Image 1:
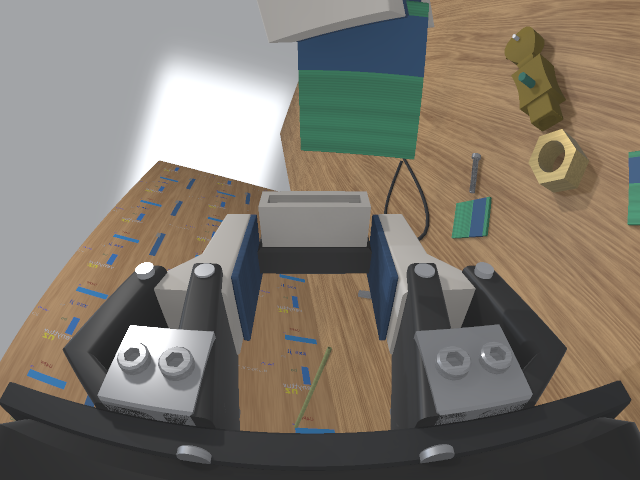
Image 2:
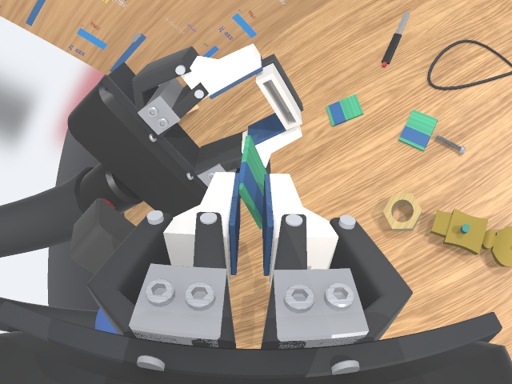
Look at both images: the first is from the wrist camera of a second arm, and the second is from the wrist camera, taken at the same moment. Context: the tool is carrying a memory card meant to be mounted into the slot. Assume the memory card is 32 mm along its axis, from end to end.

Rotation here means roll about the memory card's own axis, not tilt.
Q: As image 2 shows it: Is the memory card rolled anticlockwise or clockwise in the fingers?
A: anticlockwise
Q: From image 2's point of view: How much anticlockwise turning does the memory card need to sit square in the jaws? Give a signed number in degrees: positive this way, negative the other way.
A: -21
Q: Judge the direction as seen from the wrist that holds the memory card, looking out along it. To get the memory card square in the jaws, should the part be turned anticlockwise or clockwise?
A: clockwise
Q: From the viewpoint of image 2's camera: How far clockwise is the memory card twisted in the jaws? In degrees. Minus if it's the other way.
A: -21
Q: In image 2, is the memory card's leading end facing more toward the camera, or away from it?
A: away
